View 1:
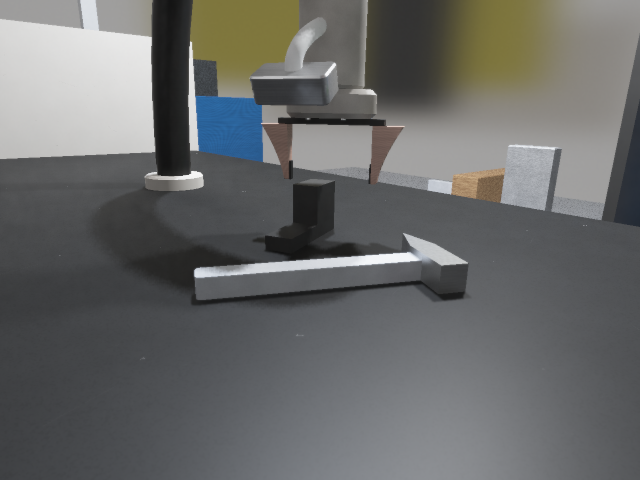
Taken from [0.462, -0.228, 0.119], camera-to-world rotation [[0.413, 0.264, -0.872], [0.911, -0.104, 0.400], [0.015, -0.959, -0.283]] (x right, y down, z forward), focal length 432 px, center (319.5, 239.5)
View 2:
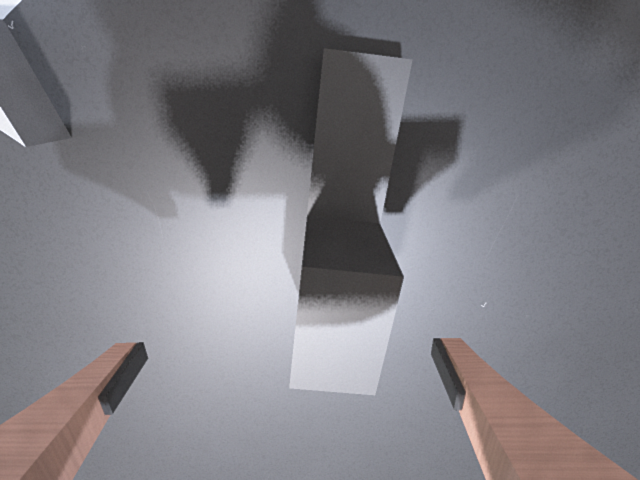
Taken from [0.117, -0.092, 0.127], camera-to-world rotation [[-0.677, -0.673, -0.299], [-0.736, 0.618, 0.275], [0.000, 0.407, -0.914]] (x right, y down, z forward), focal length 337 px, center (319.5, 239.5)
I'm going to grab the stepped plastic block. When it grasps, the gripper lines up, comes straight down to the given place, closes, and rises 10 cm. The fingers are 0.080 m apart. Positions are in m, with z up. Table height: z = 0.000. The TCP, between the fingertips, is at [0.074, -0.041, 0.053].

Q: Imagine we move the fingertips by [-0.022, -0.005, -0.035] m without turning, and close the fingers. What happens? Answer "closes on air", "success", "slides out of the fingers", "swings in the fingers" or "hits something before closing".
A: success

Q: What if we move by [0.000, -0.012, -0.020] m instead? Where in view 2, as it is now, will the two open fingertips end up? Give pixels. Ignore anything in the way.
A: [199, 287] and [444, 283]

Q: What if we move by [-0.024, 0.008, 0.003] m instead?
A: [191, 415] and [456, 411]

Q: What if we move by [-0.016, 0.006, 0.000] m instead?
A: [178, 390] and [445, 387]
